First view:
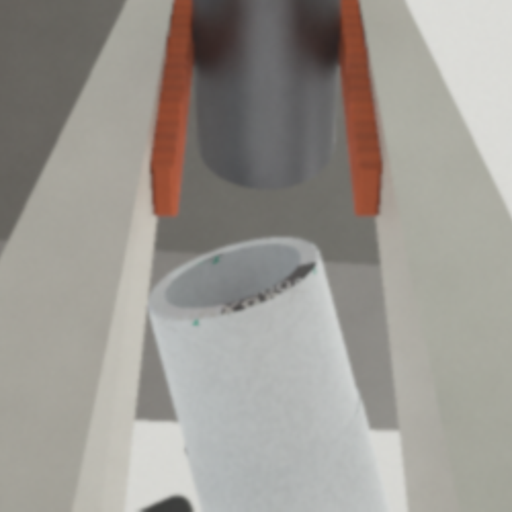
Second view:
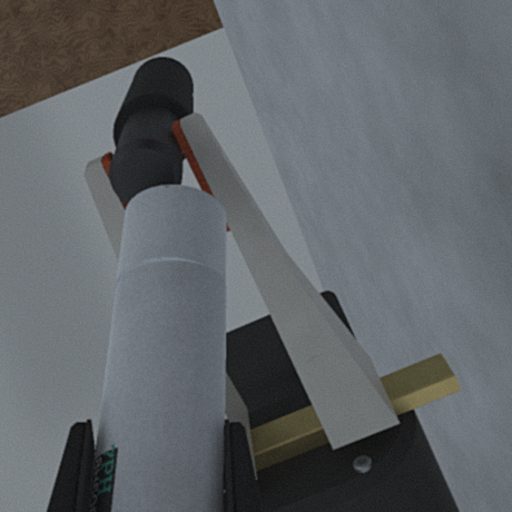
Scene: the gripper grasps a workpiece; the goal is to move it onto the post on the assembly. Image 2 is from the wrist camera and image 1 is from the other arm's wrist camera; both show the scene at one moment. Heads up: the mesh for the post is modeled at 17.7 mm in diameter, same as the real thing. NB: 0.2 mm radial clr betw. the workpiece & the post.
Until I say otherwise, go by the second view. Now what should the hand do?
Swing the workpiece's tail end 31° nearer to the camera, pivoting on its leading end. Shift the workpiece 8 mm to the left and 5 mm nearer to the camera. Then push it straight on.
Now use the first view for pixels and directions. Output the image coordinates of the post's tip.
(266, 151)
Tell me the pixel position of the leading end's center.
(233, 274)
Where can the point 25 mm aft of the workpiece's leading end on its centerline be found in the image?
(283, 461)
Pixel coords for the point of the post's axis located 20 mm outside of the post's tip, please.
(266, 262)
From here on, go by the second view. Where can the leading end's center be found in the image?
(175, 217)
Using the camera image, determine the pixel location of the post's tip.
(145, 176)
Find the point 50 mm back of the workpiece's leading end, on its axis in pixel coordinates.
(160, 433)
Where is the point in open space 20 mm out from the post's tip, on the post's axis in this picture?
(140, 203)
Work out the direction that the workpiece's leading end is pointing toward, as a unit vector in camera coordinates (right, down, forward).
[0.04, -0.74, 0.67]
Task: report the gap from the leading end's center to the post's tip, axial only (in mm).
13 mm
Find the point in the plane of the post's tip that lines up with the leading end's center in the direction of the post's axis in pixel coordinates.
(176, 199)
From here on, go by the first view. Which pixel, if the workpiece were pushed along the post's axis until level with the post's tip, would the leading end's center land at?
(231, 199)
